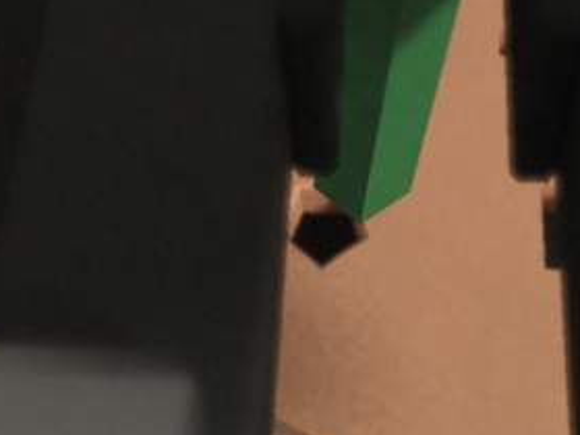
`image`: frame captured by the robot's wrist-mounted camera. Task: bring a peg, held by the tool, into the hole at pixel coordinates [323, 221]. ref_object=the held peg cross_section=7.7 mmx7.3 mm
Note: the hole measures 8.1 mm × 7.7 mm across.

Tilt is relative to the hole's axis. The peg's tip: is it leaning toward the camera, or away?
away

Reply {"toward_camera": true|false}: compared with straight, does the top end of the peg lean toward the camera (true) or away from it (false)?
{"toward_camera": true}

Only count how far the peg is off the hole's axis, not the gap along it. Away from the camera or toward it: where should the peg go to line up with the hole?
Away from it

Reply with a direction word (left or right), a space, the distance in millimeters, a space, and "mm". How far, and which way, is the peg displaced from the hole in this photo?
right 3.6 mm

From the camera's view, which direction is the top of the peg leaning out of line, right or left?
Right

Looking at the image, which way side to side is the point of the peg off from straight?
Left
